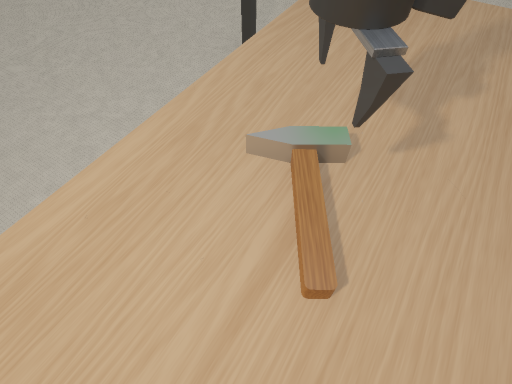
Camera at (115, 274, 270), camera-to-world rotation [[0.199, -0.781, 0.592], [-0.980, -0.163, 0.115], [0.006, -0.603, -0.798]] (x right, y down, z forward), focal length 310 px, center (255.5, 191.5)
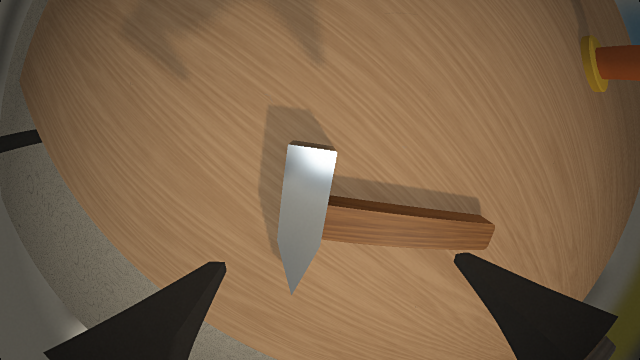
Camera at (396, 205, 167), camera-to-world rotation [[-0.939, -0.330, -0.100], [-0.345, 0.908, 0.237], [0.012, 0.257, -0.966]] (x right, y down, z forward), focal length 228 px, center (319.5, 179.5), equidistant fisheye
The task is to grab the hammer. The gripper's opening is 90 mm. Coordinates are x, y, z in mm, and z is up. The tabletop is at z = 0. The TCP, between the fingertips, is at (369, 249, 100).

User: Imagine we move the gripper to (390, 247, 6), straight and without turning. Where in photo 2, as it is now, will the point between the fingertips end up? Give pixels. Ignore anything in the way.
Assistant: (305, 177)

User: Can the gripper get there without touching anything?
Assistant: Yes

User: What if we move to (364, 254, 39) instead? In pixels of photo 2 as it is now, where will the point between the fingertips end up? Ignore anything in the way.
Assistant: (339, 216)

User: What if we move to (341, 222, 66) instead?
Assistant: (410, 194)

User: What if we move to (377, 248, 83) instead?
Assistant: (324, 235)

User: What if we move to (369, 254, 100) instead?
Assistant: (341, 278)
